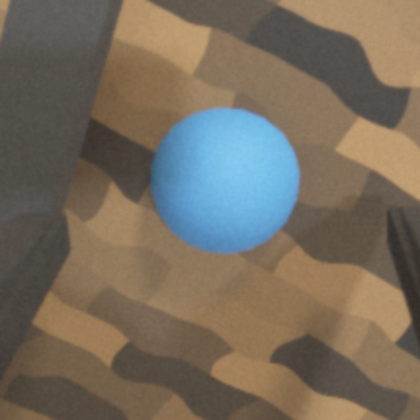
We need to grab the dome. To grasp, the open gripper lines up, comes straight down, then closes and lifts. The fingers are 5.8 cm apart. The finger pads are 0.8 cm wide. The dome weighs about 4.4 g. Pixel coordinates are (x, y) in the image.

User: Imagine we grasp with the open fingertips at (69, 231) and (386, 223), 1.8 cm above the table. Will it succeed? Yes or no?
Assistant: No
